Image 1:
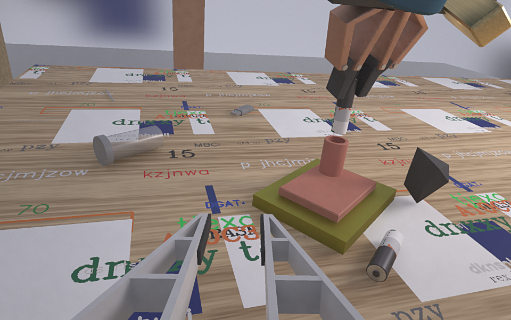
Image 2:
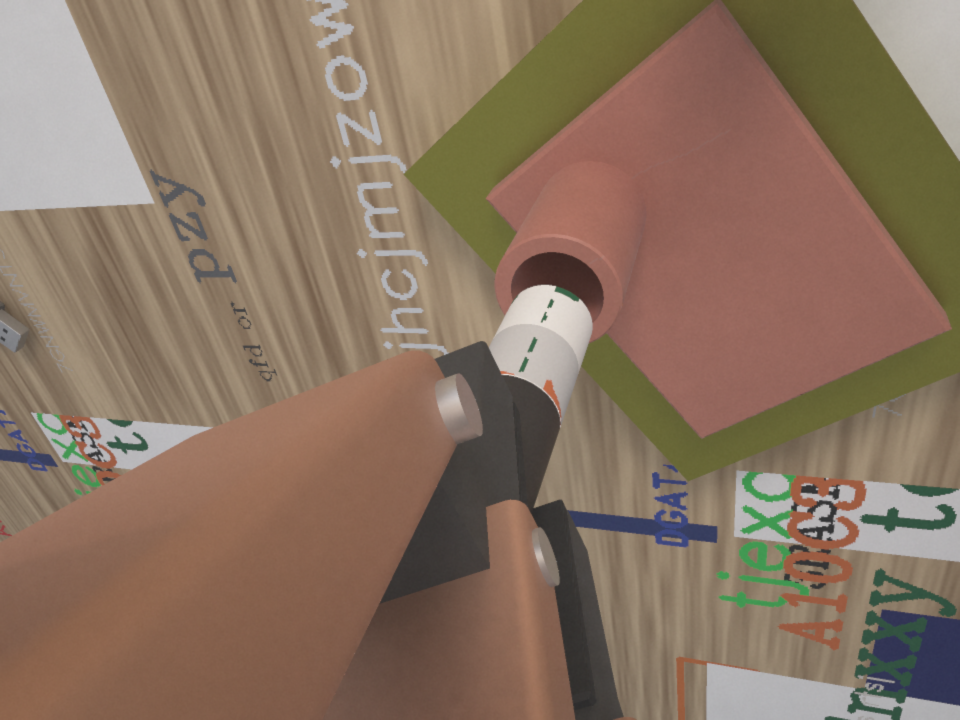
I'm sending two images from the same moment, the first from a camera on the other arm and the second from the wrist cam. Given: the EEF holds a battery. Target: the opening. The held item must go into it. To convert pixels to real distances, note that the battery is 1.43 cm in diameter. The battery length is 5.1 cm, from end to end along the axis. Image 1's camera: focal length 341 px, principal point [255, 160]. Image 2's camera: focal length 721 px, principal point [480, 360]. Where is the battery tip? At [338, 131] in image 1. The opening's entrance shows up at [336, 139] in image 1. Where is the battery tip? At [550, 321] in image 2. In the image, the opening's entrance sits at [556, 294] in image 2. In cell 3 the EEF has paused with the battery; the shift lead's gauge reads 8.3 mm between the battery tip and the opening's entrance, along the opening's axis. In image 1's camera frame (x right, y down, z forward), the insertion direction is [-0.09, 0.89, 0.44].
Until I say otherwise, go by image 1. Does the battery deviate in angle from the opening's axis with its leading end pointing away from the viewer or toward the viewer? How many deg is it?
0 degrees
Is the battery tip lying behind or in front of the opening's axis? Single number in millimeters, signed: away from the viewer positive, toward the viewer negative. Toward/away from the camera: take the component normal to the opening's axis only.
-0.8
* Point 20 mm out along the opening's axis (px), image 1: [340, 119]
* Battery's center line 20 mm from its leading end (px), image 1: [342, 111]
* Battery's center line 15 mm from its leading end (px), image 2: [528, 374]
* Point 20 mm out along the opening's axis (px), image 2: [528, 359]
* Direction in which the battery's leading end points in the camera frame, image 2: [0.30, -0.57, 0.76]
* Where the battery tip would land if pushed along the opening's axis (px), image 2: [560, 296]
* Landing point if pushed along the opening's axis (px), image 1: [336, 140]
